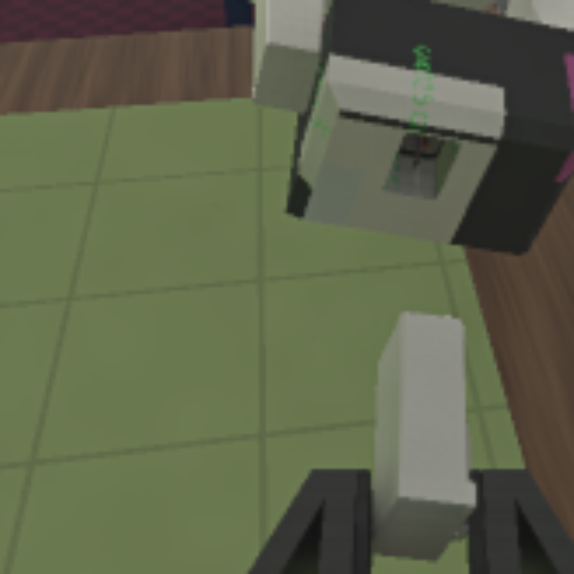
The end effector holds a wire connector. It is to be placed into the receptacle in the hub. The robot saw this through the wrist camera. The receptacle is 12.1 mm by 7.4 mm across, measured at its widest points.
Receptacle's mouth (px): (421, 167)
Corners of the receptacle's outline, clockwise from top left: (405, 131), (463, 142), (436, 200), (381, 191)
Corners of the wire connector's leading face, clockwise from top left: (402, 308), (464, 318), (434, 372), (376, 363)
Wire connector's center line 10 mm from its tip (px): (419, 435)
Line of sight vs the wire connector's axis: 60°
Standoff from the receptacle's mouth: 23.1 mm
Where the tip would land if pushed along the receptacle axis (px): (420, 168)
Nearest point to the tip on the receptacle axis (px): (420, 340)
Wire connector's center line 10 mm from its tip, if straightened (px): (418, 435)
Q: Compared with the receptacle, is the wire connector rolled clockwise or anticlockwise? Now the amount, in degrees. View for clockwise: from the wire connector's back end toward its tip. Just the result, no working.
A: 0°
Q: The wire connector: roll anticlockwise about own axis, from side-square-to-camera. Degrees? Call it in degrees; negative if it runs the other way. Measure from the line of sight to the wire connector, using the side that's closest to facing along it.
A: -15
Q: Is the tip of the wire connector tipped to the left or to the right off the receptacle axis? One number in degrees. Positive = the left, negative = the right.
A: 0
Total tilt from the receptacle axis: 0°
